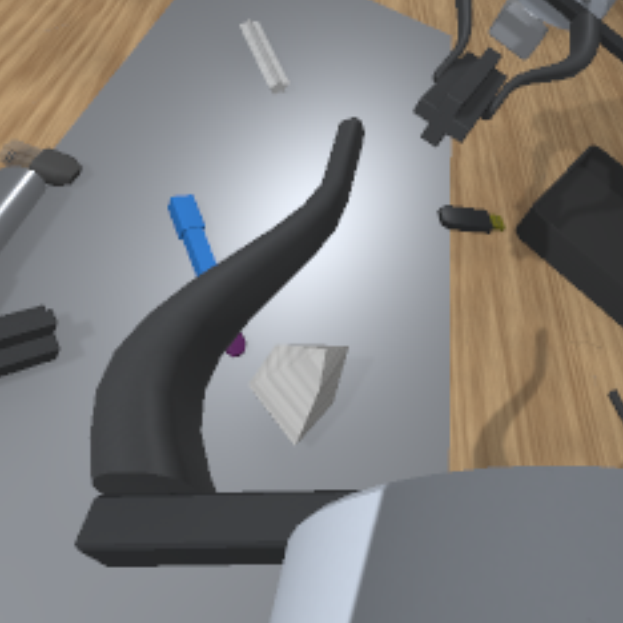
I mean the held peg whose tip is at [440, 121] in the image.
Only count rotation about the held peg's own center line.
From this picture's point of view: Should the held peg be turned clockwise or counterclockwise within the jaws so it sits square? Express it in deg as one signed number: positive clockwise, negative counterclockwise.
5
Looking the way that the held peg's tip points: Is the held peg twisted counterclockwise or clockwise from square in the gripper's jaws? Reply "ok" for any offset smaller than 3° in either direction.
clockwise
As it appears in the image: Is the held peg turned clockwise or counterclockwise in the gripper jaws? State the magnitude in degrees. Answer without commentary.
5° counterclockwise
